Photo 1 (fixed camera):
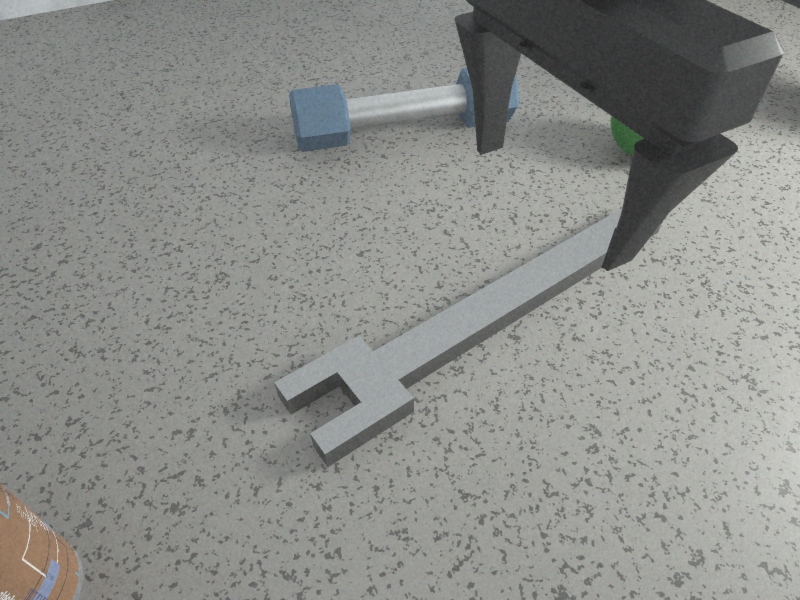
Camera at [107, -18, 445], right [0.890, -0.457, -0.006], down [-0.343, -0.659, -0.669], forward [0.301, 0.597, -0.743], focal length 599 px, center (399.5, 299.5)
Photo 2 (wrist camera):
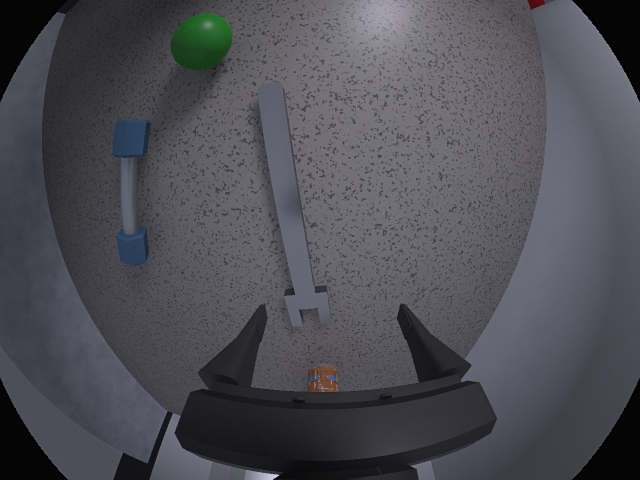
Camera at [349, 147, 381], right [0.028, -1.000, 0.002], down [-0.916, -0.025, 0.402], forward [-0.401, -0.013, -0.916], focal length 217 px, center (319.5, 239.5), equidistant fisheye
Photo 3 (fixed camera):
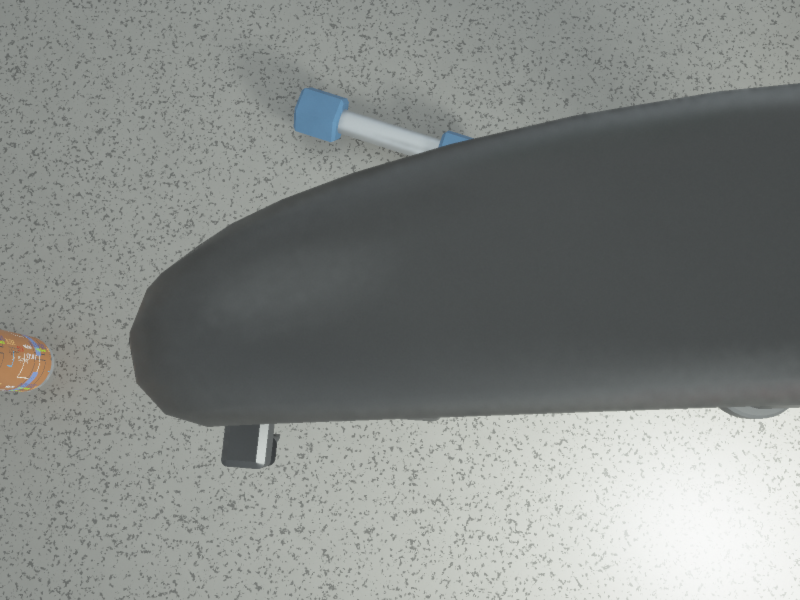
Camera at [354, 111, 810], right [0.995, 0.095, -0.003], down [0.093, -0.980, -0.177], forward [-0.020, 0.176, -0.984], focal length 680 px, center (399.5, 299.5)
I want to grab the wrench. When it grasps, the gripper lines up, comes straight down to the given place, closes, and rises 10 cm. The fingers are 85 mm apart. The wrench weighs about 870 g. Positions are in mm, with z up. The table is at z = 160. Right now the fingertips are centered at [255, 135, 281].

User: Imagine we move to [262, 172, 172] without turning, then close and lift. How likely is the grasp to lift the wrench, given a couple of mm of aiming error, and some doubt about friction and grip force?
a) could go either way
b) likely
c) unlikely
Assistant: a

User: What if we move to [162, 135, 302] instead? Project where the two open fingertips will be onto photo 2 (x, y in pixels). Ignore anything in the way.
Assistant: [277, 402] and [375, 401]

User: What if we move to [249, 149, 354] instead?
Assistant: [212, 420] and [405, 425]

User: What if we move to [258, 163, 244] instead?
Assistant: [242, 275] and [351, 277]

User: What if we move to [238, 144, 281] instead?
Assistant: [258, 329] and [381, 330]
